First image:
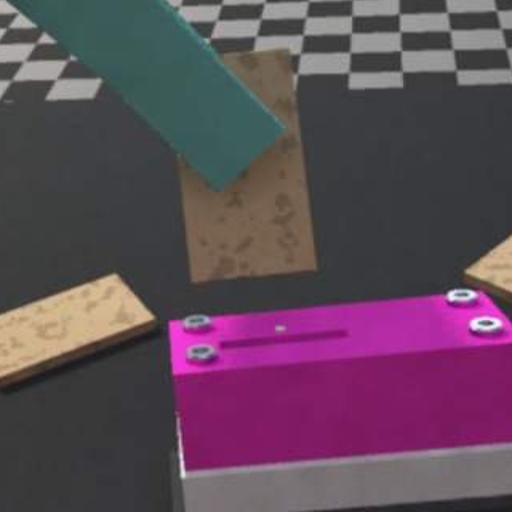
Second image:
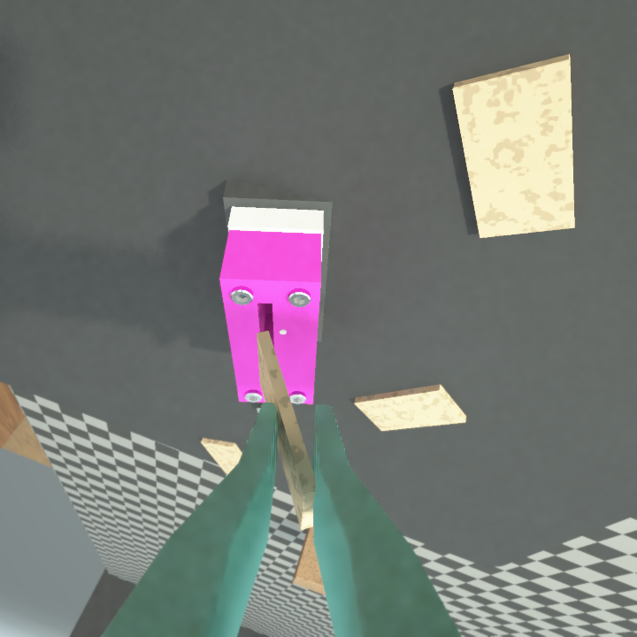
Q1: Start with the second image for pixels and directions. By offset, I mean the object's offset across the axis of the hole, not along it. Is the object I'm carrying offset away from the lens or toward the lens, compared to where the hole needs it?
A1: It's offset toward the lens.

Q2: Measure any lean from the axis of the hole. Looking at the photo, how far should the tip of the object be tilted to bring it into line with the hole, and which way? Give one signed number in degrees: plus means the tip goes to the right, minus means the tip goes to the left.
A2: 18°

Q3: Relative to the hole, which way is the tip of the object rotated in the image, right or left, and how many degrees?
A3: Left, 18 degrees

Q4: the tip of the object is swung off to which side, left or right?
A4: left
